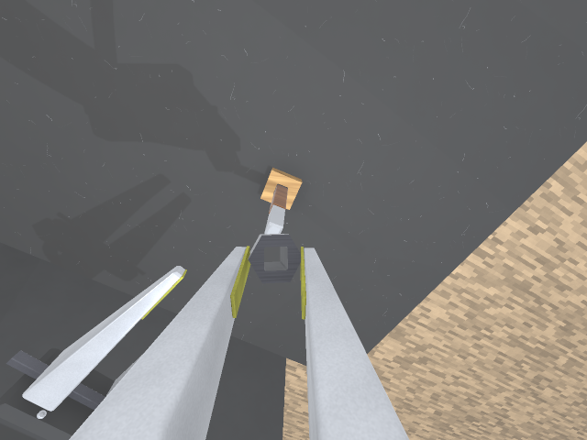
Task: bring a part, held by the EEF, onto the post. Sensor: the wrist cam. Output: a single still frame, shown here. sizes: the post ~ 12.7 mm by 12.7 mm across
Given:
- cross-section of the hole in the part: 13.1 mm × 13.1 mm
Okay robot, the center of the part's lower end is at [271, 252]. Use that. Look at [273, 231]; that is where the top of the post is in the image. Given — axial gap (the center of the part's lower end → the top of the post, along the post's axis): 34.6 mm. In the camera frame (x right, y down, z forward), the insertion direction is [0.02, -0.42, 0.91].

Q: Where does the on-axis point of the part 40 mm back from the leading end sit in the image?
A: [275, 258]

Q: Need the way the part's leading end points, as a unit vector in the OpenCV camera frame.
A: [-0.14, 0.07, 0.99]

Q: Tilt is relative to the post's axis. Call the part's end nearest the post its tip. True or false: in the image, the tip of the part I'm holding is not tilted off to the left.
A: False

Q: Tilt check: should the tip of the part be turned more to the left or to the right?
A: right

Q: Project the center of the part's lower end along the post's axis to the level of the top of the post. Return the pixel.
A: [275, 229]

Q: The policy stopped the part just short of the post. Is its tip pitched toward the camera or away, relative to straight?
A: Its tip is pitched away from the camera.

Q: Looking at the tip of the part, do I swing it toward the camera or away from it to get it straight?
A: Toward

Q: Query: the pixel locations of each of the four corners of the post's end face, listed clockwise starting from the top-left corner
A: [269, 224], [281, 228], [277, 238], [265, 234]

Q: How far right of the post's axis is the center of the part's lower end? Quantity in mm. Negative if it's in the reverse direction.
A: 0.9

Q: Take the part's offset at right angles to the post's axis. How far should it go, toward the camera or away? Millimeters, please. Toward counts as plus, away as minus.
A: -2.2 mm

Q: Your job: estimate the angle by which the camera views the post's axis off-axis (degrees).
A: 29 degrees

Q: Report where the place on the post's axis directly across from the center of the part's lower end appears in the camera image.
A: [269, 254]

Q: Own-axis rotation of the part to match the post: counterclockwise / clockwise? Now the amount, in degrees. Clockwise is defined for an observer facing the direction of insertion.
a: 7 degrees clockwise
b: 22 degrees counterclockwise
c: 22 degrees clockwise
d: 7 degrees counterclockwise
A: c

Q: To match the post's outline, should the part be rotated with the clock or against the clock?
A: with
